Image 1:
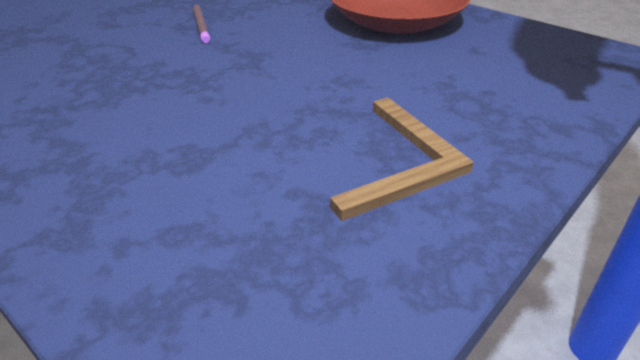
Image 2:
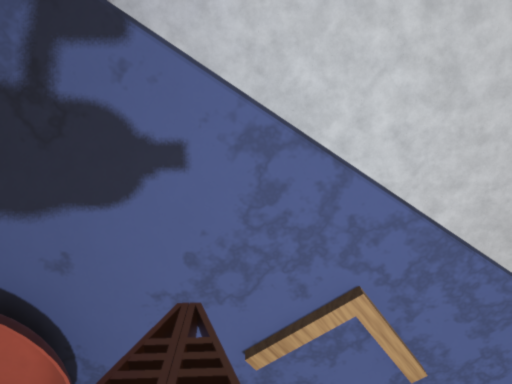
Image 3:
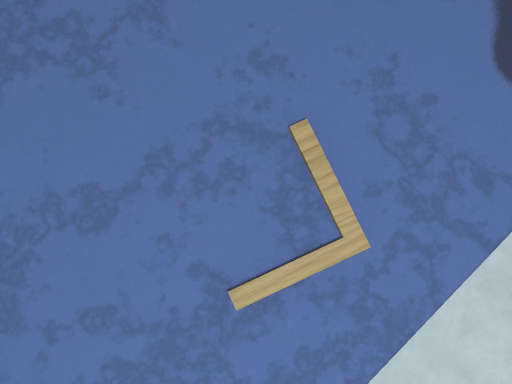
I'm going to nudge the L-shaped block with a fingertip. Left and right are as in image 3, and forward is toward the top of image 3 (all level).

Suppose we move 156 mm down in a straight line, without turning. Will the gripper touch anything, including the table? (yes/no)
yes
